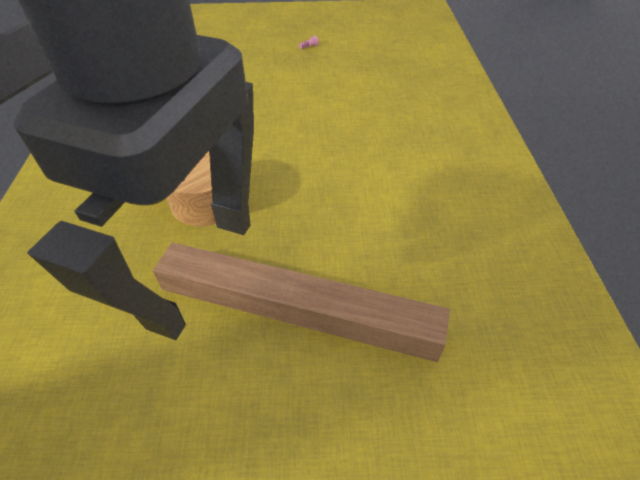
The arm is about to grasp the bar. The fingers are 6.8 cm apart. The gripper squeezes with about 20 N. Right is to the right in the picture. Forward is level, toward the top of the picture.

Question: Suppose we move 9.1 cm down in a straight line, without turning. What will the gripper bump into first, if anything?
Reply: The bar
